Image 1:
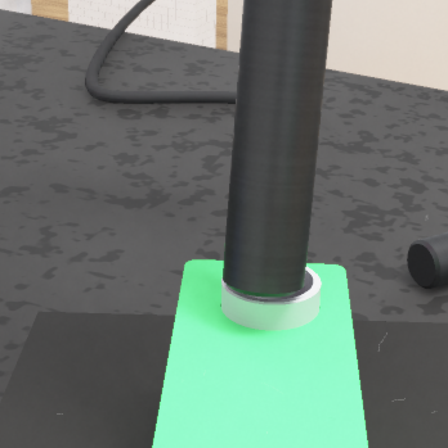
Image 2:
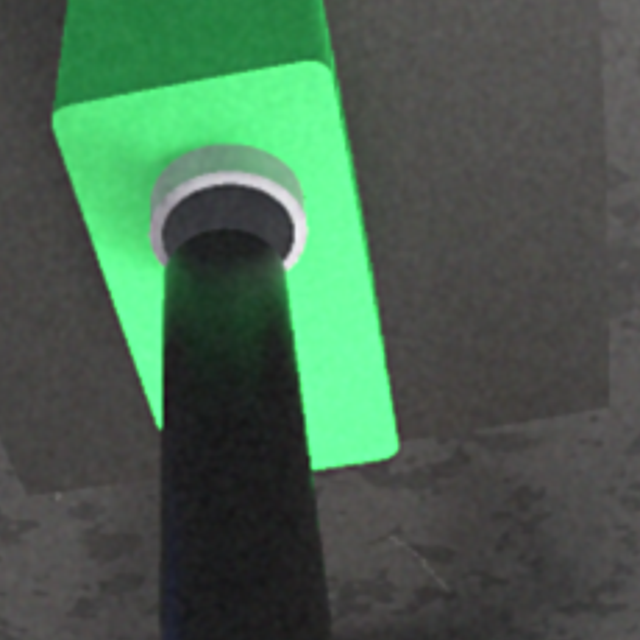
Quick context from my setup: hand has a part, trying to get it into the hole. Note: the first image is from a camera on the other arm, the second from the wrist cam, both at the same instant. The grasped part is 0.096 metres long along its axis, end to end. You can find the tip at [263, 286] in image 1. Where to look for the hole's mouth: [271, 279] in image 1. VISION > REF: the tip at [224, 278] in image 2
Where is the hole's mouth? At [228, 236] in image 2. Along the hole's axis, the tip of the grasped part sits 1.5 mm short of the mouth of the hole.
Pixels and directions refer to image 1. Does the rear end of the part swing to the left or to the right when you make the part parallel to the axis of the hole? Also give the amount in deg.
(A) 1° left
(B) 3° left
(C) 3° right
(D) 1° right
B
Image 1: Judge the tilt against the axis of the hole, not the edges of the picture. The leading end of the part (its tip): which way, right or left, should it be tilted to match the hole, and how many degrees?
Right, 3°
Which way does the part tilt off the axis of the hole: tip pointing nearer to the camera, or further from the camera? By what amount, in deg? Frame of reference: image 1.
11° nearer
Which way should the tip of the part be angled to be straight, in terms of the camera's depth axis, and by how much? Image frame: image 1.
Away from the camera, 11°
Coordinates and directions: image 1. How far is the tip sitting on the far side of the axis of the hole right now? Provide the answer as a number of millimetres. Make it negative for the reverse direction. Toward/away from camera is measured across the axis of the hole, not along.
-6.0
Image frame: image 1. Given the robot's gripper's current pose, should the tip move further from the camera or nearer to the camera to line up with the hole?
Further
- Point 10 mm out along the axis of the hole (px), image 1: [273, 237]
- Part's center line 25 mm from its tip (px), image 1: [273, 168]
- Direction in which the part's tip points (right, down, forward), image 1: [-0.12, 0.95, 0.28]
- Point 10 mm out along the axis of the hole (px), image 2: [230, 287]
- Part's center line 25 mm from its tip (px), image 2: [231, 387]
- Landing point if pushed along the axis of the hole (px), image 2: [224, 271]
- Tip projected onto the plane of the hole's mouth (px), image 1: [262, 292]
